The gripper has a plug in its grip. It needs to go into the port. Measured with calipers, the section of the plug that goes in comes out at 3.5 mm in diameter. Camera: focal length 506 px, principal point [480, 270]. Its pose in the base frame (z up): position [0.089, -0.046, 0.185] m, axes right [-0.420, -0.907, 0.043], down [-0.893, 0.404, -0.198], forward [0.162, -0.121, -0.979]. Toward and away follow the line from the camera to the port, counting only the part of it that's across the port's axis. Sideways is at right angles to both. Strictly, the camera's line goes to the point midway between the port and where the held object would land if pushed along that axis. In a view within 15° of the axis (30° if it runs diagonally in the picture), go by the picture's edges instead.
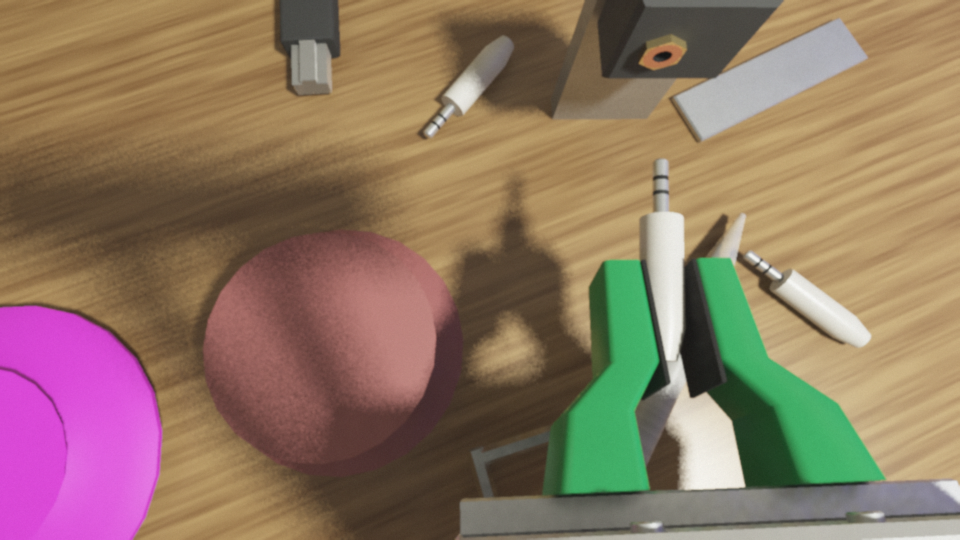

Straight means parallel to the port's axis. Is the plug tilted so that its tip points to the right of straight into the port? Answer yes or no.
yes
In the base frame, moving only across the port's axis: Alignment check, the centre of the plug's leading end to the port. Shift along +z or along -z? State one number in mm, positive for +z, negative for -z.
+7.2
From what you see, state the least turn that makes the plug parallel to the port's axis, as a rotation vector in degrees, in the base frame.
[0, 0, 5]
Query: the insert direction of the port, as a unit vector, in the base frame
[0.92, -0.39, 0.00]
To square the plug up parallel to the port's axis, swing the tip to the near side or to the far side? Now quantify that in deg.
Near side, 2°
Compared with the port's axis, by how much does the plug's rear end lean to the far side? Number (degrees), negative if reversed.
-2
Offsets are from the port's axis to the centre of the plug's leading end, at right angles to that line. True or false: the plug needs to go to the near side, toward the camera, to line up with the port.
True
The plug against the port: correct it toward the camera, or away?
toward the camera
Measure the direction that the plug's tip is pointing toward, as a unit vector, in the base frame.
[0.88, -0.47, 0.00]
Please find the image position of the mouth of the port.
[662, 56]
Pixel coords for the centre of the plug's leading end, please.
[660, 160]
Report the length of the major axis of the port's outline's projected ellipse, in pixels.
20 px
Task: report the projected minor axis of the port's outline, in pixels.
10 px
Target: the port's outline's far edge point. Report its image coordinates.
[662, 61]
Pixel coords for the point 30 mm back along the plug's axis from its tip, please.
[661, 288]
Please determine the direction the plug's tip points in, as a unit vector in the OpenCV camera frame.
[0.06, -0.98, 0.20]
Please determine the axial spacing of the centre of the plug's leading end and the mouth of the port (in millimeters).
21.9 mm
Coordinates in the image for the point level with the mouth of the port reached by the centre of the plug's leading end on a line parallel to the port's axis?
[651, 75]
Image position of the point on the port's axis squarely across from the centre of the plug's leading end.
[672, 147]
